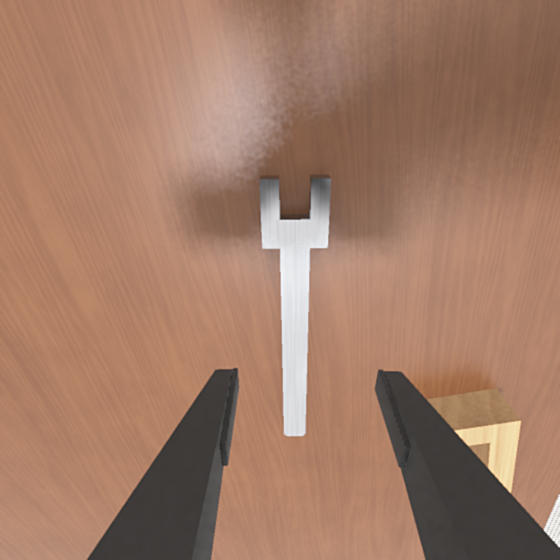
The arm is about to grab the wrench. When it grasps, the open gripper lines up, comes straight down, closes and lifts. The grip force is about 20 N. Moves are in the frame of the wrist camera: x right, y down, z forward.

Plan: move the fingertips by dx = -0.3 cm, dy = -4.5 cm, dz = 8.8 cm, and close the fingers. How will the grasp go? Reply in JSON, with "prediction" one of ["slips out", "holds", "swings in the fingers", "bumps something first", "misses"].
{"prediction": "holds"}

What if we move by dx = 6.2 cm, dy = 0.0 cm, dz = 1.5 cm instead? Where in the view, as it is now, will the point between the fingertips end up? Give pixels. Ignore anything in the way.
(460, 366)

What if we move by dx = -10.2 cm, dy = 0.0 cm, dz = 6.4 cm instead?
(107, 343)
